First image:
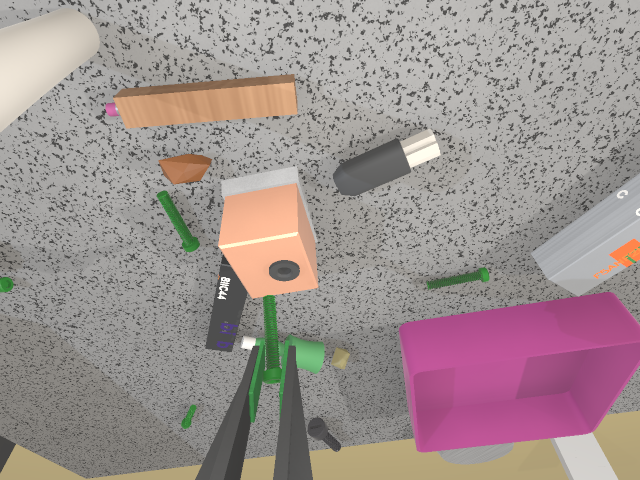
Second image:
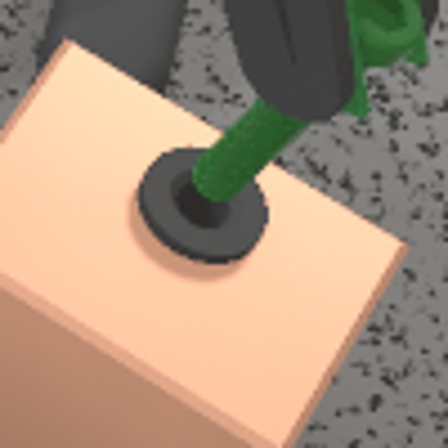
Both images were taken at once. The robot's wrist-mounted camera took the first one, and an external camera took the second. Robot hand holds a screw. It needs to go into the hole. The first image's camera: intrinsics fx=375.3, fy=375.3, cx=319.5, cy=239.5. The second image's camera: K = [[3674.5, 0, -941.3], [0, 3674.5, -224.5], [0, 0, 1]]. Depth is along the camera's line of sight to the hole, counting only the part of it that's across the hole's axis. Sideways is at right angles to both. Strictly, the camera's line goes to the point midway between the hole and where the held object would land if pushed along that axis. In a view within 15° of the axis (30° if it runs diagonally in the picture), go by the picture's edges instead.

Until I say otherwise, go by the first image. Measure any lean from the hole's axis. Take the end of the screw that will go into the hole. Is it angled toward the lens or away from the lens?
Toward the lens
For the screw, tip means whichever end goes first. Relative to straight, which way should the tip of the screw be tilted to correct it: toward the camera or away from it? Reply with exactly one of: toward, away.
away
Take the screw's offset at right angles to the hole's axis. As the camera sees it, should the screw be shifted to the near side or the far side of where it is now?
the near side
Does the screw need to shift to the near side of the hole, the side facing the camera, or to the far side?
near
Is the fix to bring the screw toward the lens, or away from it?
Toward the lens, 2 mm.
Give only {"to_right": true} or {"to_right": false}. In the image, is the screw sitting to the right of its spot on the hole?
{"to_right": false}
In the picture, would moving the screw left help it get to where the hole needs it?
No
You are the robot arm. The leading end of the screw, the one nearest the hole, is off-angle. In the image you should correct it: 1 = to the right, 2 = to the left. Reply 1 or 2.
1
